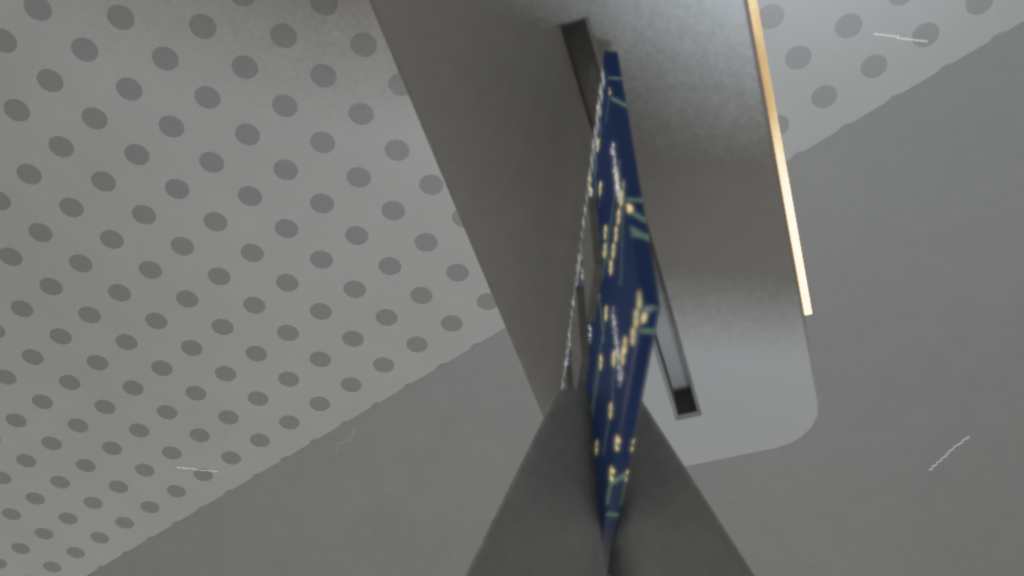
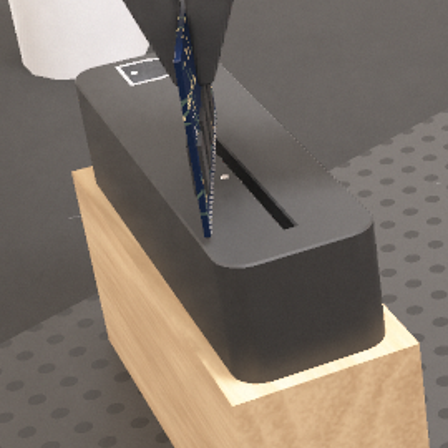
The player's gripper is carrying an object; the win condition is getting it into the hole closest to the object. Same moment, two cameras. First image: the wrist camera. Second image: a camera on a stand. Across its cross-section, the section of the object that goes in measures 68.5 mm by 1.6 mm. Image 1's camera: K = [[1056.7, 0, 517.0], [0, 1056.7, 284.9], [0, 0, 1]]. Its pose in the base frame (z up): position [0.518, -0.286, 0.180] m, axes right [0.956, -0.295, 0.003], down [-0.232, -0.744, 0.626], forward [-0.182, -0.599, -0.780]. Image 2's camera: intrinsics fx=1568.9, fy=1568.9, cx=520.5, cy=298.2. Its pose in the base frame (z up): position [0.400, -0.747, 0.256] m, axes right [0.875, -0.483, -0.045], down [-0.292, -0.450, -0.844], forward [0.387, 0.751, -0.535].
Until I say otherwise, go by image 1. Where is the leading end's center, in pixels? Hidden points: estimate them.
(581, 274)

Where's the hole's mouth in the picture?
(638, 248)

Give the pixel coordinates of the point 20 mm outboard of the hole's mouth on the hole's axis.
(653, 343)

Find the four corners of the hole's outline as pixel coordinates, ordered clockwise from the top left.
(559, 28), (585, 21), (698, 413), (678, 417)

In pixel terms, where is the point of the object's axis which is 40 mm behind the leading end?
(599, 498)

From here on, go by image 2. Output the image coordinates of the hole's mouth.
(241, 173)

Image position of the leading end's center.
(211, 174)

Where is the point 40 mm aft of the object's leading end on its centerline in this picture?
(187, 35)

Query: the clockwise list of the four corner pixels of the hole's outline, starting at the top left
(194, 126), (204, 124), (295, 225), (284, 228)

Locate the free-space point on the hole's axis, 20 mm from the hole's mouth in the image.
(231, 105)

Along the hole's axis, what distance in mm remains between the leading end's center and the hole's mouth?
2.1 mm

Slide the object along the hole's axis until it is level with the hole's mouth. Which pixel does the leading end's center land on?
(212, 182)

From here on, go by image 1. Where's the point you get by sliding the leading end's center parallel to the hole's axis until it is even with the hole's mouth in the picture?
(580, 264)

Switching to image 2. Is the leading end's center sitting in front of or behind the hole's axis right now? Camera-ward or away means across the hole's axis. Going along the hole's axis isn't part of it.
In front

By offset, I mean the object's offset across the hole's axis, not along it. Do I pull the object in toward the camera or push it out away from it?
Push it out away from the camera, 2.7 mm.

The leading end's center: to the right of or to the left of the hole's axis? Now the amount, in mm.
Left, 8.1 mm

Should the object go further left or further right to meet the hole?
right

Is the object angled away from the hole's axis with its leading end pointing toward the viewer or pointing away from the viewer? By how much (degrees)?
0 degrees

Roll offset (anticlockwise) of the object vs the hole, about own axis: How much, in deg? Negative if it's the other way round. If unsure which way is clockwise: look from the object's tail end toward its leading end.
-21

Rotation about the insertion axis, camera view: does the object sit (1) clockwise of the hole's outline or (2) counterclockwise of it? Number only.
1

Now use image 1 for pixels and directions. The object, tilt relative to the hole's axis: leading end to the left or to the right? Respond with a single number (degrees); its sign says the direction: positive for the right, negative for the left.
0
